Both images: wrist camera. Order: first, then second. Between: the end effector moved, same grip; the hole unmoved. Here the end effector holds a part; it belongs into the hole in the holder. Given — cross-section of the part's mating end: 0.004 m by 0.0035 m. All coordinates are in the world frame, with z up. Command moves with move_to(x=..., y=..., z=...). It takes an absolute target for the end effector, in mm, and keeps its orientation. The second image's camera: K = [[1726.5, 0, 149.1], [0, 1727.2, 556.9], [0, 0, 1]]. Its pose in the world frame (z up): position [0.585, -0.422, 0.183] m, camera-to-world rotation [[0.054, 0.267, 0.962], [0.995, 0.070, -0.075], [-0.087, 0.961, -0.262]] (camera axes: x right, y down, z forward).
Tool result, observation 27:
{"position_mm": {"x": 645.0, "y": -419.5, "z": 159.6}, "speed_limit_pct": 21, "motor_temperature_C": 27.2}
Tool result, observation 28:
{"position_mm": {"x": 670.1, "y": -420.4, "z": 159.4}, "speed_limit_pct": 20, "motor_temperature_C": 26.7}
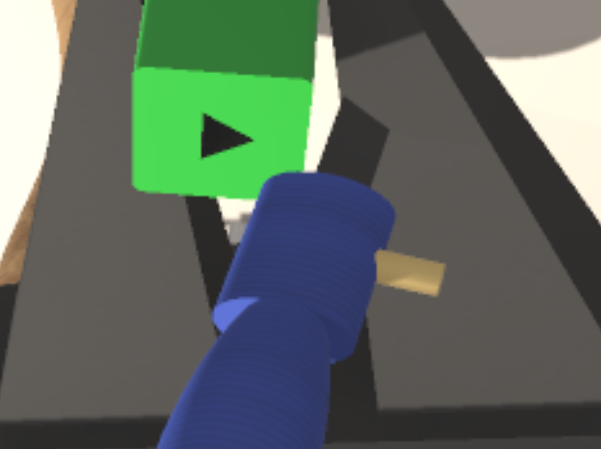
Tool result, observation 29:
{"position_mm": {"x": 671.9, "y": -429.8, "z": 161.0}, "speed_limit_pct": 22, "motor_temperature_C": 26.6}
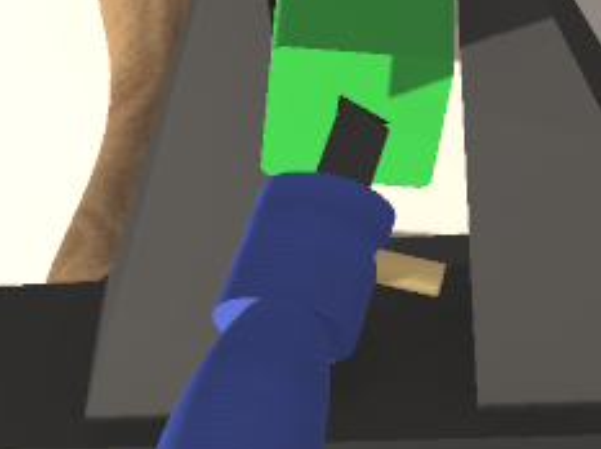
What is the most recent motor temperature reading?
26.6 C
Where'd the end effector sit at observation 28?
{"x": 670.1, "y": -420.4, "z": 159.4}
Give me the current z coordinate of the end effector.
161.0 mm
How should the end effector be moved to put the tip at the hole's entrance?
move_to(x=675.0, y=-429.9, z=159.1)
